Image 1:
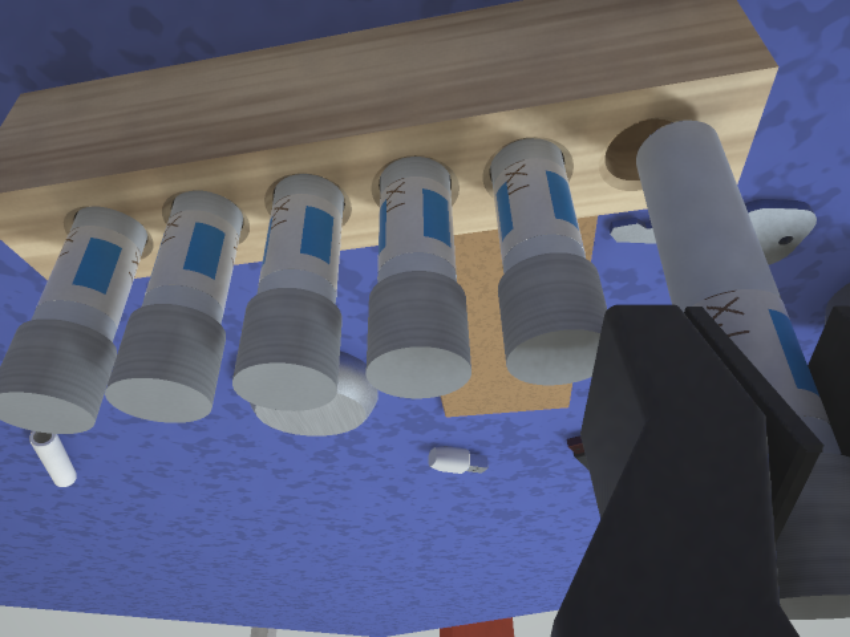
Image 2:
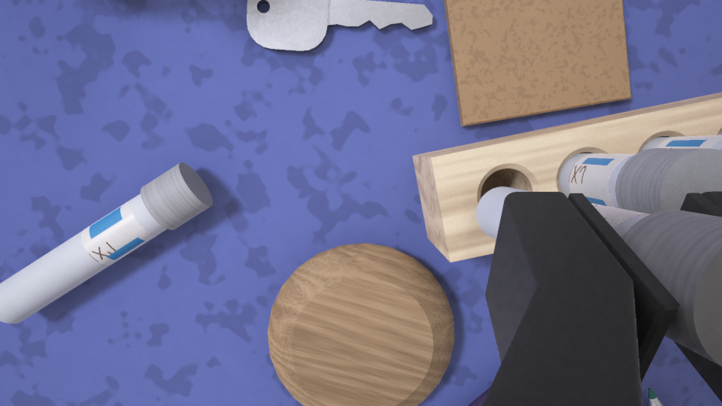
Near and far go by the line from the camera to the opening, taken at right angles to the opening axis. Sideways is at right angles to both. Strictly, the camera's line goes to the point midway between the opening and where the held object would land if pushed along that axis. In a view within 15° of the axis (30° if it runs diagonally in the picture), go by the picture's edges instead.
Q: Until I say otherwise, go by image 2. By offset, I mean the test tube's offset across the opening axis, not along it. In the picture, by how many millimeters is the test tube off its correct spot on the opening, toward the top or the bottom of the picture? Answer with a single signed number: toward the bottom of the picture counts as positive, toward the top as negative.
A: +5 mm

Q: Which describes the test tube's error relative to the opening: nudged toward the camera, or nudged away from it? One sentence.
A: It's nudged toward the camera.

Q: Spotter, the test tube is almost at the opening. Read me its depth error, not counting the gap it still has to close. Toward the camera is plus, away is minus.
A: +2 mm

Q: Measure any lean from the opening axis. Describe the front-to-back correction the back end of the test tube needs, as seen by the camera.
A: Leaning toward the camera

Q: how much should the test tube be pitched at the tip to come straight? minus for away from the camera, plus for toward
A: -3°
